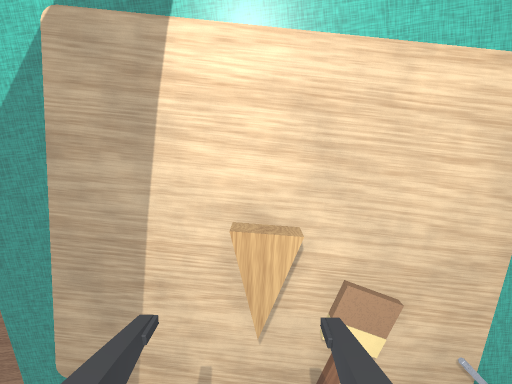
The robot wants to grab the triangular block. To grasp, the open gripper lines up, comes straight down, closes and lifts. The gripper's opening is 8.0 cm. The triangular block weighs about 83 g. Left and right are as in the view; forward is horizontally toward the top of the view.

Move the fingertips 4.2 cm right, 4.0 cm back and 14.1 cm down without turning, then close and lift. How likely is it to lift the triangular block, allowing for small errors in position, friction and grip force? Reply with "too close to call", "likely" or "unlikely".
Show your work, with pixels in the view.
Open fingertips: [252, 264] and [327, 265]
Their height above the table: 1.9 cm
Way in: a finger hits the triangular block at [251, 271].
Answer: unlikely
